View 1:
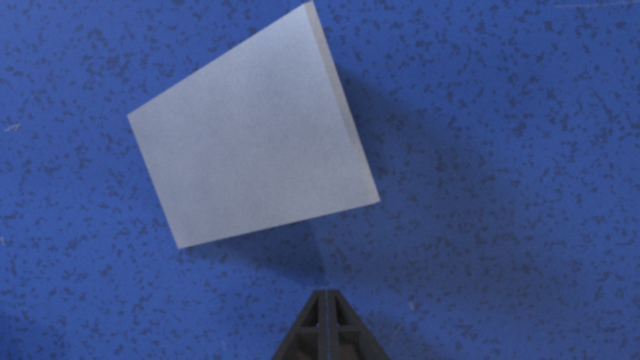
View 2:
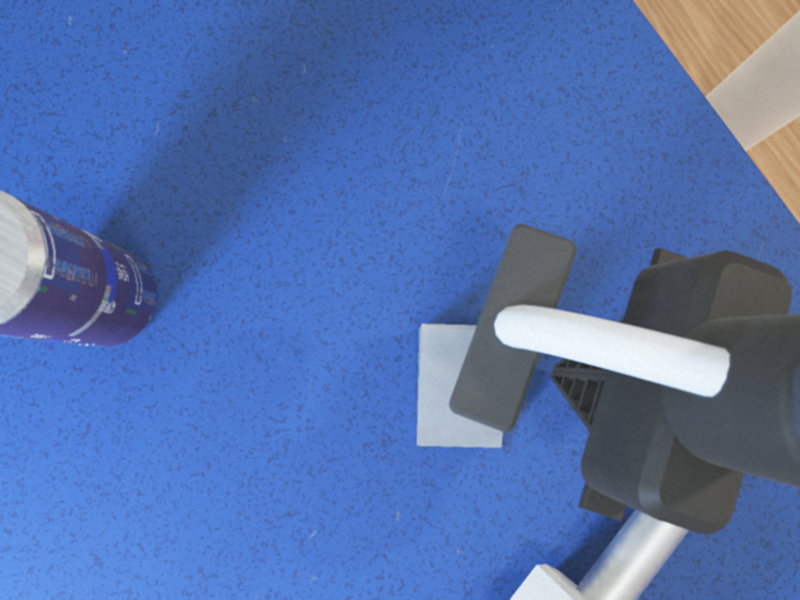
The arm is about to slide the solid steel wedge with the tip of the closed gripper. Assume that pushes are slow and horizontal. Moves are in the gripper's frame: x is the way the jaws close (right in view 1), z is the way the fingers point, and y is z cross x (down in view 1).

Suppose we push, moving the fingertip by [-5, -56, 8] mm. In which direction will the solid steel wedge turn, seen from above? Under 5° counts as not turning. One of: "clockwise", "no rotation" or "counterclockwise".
counterclockwise

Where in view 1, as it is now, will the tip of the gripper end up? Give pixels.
[301, 112]

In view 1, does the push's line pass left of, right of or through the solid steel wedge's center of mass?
Right of it
